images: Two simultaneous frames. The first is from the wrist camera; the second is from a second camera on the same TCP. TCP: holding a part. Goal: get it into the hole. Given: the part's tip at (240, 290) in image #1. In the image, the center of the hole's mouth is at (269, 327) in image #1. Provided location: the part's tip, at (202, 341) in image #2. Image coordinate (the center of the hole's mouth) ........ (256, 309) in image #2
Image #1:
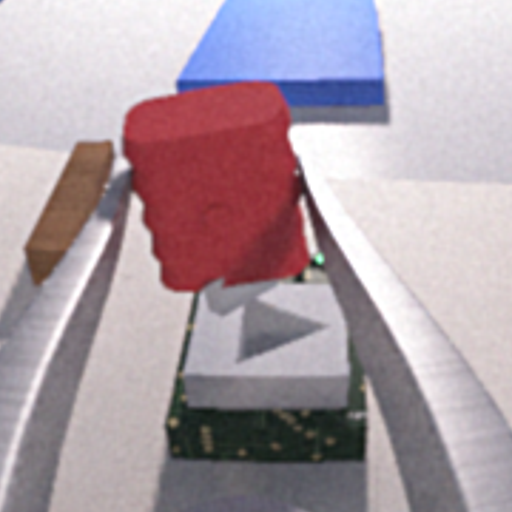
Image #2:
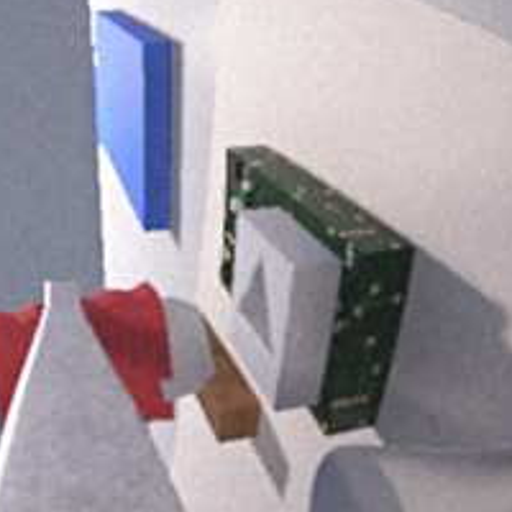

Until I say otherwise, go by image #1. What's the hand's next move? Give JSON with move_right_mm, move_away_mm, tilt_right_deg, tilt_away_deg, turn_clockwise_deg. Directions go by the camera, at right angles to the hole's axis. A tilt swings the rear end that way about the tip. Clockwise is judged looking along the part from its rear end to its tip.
{"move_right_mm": 6.4, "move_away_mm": 1.1, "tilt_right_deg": 5, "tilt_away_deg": 5, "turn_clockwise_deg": 8}
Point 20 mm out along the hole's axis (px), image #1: (265, 269)
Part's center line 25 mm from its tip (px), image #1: (223, 214)
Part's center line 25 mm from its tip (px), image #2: (105, 364)
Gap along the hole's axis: 14.7 mm
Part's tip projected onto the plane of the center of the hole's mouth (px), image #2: (256, 333)
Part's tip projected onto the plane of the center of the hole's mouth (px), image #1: (244, 332)
